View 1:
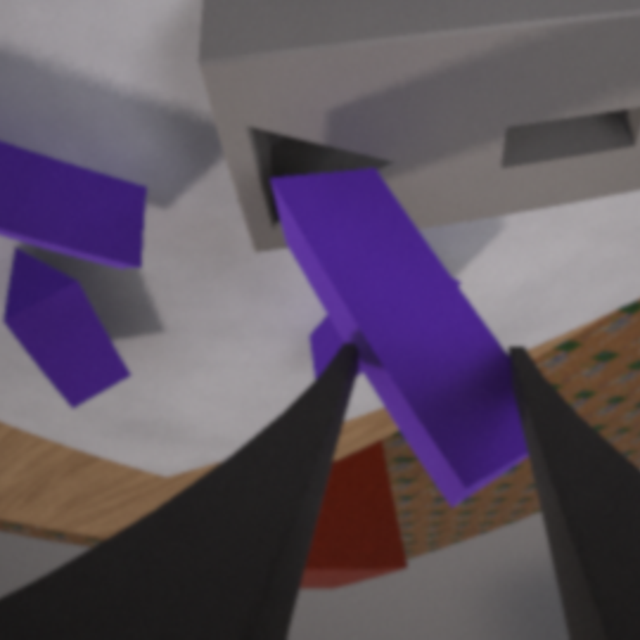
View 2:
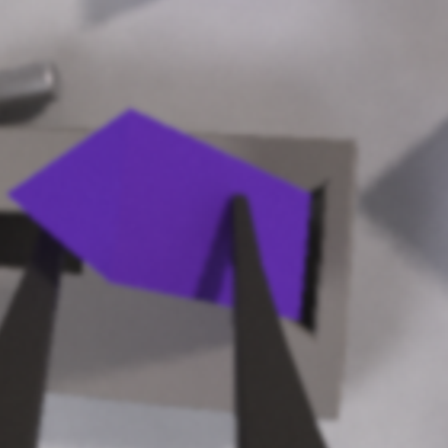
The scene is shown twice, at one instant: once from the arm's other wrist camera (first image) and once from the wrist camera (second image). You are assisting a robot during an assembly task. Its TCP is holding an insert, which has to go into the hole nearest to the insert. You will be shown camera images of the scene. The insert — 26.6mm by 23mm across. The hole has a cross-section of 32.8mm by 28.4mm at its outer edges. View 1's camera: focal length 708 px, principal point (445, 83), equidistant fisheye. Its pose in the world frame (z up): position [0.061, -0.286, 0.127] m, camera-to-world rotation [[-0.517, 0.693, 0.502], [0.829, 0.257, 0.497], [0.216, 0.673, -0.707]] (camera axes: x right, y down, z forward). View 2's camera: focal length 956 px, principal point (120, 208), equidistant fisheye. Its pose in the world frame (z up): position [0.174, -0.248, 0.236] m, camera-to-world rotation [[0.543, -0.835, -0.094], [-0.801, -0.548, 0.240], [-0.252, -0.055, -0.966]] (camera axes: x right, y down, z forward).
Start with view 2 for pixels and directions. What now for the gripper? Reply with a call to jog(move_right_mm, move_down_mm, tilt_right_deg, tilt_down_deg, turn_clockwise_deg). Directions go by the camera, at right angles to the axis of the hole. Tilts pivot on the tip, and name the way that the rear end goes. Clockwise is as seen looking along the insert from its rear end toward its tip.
jog(0.3, 0.5, 20, 8, 0)
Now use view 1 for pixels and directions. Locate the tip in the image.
(311, 198)
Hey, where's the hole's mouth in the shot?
(307, 176)
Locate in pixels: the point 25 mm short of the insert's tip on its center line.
(371, 293)
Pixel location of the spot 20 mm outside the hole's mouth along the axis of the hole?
(317, 254)
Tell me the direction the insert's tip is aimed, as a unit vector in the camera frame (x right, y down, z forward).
[-0.54, -0.66, 0.52]
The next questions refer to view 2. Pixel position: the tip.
(271, 255)
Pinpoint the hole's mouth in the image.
(275, 257)
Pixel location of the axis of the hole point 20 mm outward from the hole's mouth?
(266, 256)
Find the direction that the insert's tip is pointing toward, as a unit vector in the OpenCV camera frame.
[0.57, 0.18, 0.80]
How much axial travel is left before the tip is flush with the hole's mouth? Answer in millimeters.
6 mm
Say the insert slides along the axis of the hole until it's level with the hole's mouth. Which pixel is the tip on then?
(274, 255)
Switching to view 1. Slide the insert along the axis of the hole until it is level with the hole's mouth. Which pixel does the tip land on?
(309, 177)
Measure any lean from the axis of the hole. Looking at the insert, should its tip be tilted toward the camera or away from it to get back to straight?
away
